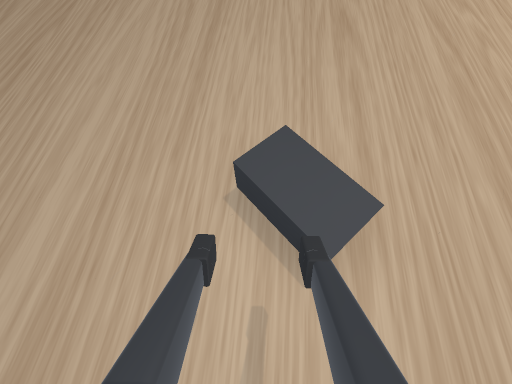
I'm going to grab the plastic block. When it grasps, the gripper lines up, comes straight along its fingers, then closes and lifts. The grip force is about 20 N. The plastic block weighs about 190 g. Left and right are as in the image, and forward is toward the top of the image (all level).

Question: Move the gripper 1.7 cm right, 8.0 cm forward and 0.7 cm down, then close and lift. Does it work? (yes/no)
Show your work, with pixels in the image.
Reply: Open fingertips: (252, 126) and (313, 127)
Their height above the table: 7.0 cm
Way in: clear.
Between the pads: nothing. They close 3.4 cm to the side of it.
Answer: no

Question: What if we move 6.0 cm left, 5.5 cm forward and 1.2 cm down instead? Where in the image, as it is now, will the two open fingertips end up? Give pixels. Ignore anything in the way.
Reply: (129, 164) and (192, 165)

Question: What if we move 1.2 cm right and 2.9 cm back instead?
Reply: (239, 317) and (333, 319)

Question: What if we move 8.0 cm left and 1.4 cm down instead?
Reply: (67, 254) and (141, 255)

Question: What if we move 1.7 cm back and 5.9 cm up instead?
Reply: (169, 255) and (349, 258)
